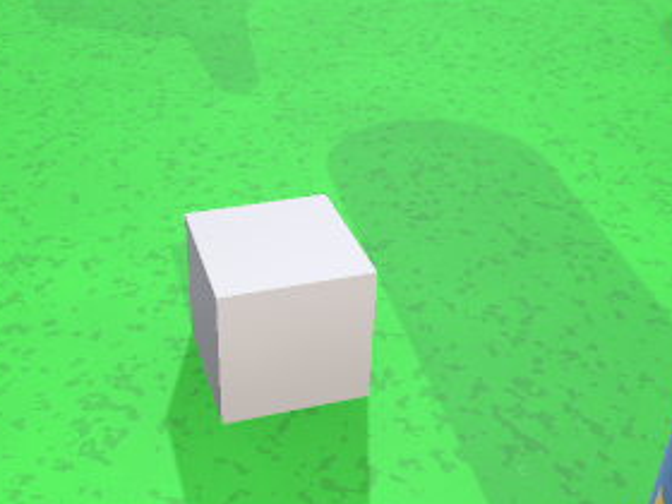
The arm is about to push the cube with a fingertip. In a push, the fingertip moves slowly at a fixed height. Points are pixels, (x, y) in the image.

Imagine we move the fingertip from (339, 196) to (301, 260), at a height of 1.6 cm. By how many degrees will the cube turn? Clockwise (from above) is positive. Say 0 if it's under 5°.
7
